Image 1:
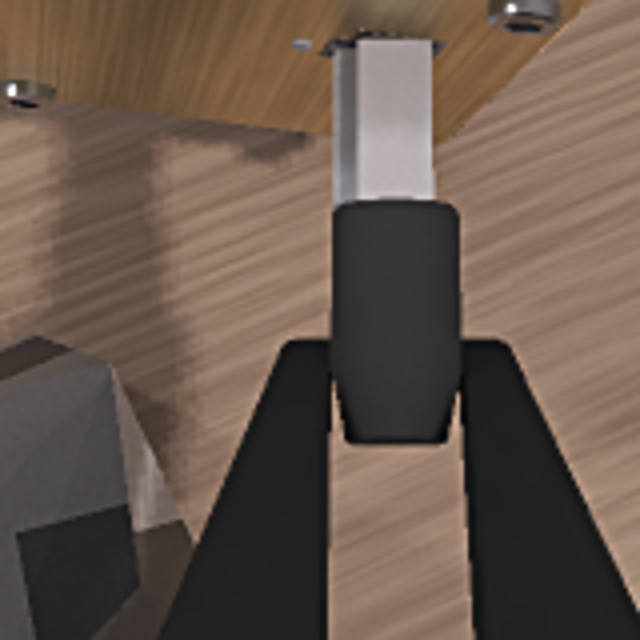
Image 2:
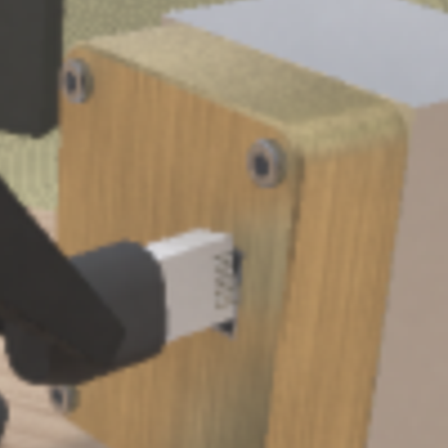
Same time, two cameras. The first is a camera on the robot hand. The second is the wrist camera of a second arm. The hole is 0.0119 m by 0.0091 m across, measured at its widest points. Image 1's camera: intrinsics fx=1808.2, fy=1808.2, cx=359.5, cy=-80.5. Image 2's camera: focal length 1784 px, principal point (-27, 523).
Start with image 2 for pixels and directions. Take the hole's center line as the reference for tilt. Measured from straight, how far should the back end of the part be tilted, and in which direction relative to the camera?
4°, away from the camera

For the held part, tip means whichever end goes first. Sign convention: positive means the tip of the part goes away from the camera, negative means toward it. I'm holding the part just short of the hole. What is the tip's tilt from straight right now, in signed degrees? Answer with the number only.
4

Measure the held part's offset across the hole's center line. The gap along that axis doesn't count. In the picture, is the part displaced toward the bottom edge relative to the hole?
No

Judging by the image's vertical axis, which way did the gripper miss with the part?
Up

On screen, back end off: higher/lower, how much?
Lower, 3°

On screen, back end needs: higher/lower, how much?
Higher, 3°

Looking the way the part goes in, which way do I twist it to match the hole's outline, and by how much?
Clockwise, 10°

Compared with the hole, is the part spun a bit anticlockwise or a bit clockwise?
anticlockwise

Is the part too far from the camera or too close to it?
Too close to the camera, by 1.1 mm.
